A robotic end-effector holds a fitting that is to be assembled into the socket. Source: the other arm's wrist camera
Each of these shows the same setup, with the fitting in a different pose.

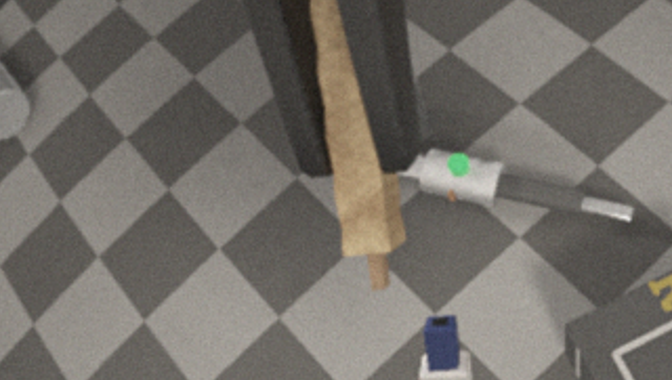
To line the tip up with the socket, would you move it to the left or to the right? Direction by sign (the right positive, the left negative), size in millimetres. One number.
9.5
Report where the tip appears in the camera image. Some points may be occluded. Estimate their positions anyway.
(381, 287)
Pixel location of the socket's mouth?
(440, 321)
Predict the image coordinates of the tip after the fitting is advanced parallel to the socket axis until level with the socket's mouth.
(386, 326)
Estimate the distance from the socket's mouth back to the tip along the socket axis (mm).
7.4

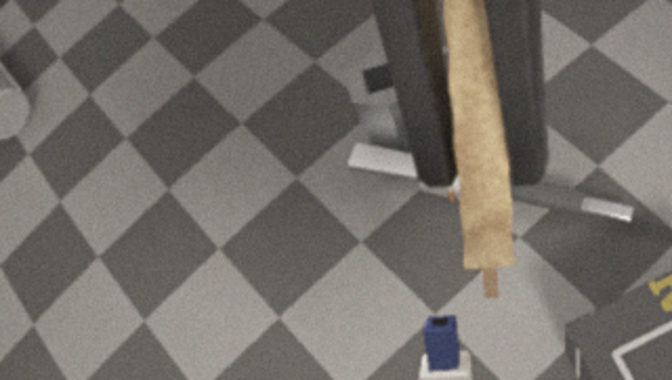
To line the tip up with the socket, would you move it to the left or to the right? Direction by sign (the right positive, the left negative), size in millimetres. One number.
-9.4
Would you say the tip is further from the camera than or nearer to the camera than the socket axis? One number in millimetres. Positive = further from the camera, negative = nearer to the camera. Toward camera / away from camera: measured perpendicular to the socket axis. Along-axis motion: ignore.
-0.5
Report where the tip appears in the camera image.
(491, 294)
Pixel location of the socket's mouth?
(440, 321)
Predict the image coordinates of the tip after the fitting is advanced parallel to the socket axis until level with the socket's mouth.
(492, 317)
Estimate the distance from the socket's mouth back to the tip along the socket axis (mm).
4.4

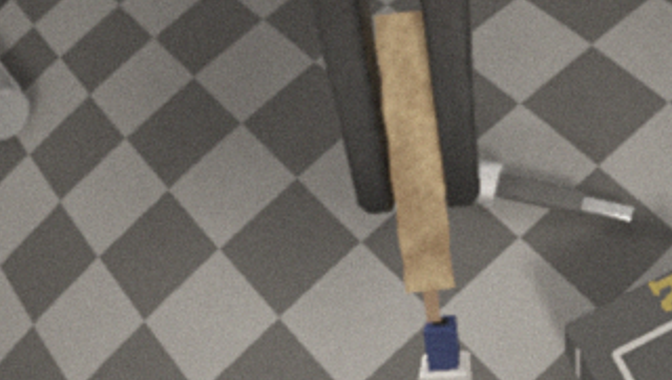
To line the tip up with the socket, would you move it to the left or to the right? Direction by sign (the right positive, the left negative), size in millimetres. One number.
1.1
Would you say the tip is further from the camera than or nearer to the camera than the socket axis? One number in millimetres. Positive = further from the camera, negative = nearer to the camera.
-0.5
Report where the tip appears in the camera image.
(433, 317)
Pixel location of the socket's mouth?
(440, 321)
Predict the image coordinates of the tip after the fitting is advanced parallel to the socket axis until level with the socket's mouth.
(433, 323)
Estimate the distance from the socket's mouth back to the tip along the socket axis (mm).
1.1

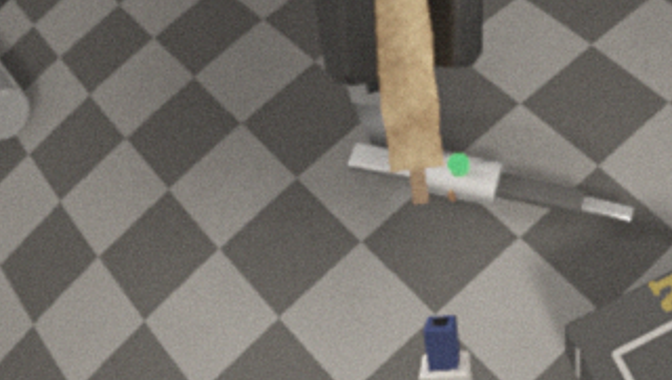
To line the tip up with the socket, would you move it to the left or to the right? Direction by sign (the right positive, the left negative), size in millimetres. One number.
1.0
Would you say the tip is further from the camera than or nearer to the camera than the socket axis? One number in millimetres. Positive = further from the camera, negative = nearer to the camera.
-5.6
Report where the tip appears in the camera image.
(420, 199)
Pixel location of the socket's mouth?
(440, 321)
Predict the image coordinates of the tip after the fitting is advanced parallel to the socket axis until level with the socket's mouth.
(435, 334)
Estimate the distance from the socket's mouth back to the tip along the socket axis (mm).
23.6

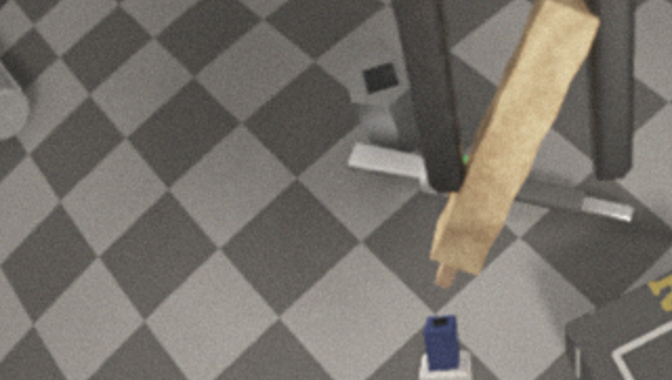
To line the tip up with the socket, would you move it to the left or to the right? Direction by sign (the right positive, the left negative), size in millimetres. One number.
-1.3
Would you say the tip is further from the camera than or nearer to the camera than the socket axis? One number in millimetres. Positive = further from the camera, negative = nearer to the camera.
-1.5
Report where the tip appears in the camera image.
(443, 280)
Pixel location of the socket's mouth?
(440, 321)
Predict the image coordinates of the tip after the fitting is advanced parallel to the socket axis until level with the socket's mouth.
(447, 324)
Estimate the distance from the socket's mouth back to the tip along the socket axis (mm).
8.1

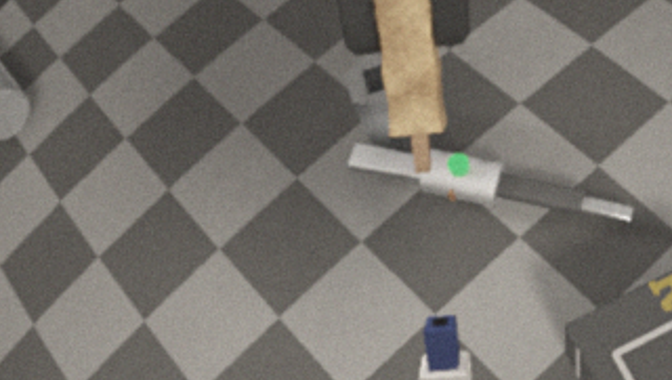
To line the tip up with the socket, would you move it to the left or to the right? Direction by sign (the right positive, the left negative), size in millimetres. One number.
0.0
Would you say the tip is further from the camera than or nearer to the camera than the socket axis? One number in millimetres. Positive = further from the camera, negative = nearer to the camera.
0.0
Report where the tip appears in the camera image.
(423, 171)
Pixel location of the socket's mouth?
(440, 321)
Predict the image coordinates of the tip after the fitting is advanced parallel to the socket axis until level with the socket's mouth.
(440, 321)
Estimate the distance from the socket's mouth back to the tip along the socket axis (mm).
27.2

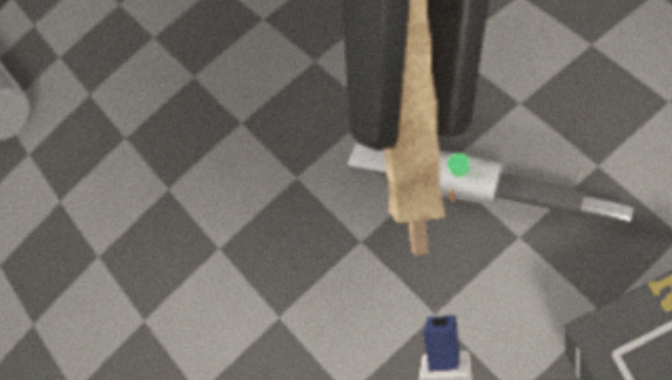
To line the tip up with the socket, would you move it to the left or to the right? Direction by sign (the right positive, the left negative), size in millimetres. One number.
2.2
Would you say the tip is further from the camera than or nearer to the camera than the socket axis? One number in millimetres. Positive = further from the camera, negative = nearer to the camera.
8.9
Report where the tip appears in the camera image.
(420, 252)
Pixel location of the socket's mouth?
(440, 321)
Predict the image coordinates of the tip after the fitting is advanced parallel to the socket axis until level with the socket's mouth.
(426, 305)
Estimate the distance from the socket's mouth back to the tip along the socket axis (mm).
10.6

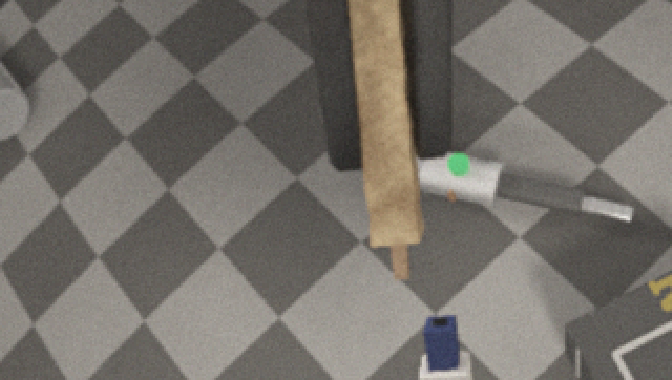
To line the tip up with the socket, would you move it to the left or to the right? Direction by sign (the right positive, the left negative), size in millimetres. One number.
5.7
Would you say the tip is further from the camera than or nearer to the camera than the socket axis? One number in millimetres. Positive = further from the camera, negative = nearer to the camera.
2.2
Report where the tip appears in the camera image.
(402, 276)
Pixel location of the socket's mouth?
(440, 321)
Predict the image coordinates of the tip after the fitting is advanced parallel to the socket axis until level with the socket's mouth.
(407, 321)
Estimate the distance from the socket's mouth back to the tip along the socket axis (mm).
8.4
